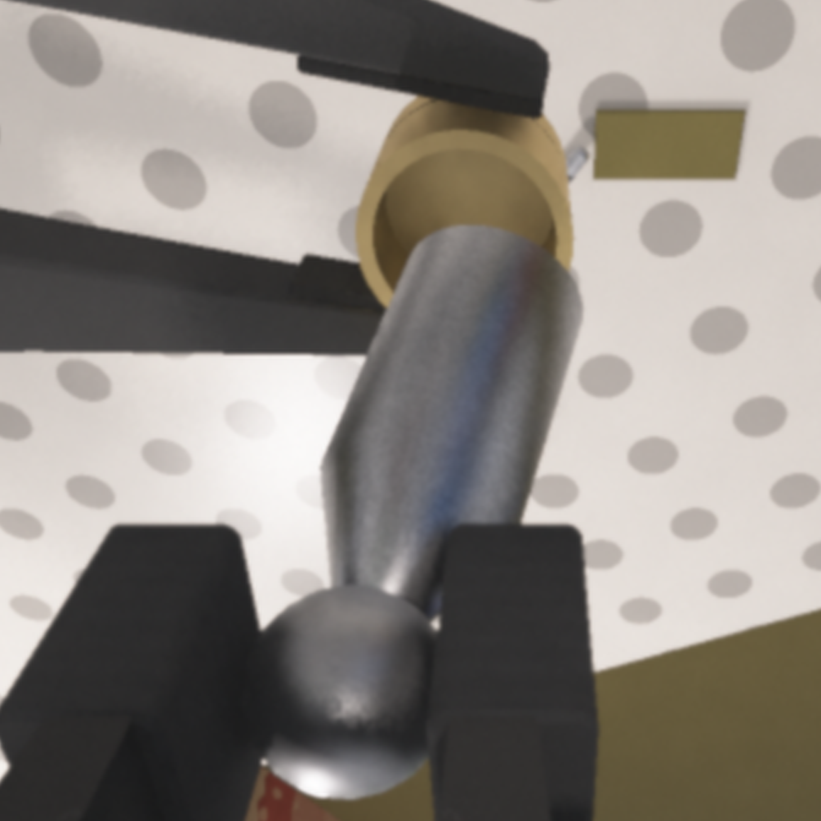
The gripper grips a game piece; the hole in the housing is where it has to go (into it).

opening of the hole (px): (464, 243)
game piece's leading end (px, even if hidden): (496, 293)
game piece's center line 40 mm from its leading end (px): (354, 677)
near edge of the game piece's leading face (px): (496, 228)
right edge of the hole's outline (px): (556, 255)
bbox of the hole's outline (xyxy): [372, 148, 557, 328]
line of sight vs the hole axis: 21.6°
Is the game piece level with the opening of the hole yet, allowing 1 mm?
no
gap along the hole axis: 24.8 mm
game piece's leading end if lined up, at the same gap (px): (452, 339)
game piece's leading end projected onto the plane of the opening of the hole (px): (501, 203)
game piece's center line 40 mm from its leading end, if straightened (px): (479, 563)
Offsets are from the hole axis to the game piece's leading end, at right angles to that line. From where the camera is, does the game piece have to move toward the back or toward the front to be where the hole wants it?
back
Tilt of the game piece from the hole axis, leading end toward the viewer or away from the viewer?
toward
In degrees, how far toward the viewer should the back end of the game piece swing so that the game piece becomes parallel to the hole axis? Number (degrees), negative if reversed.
+23.7
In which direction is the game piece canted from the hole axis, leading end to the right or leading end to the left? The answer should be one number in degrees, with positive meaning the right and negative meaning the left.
+11.7
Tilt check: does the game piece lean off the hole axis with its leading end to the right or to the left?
right
